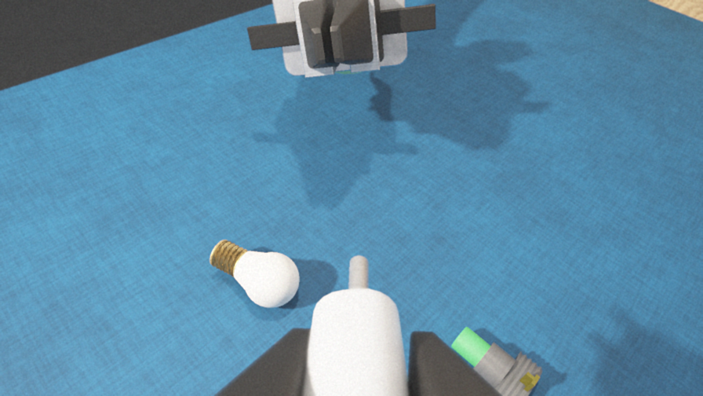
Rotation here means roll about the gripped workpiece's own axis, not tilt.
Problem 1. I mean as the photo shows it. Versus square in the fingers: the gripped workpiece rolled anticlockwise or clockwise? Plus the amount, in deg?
anticlockwise, 9°
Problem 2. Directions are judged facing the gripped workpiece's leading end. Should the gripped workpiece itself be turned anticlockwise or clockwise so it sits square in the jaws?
anticlockwise
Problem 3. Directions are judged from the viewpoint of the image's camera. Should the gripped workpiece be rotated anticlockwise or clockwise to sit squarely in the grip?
clockwise
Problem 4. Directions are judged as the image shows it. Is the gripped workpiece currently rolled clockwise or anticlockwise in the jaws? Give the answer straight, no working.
anticlockwise
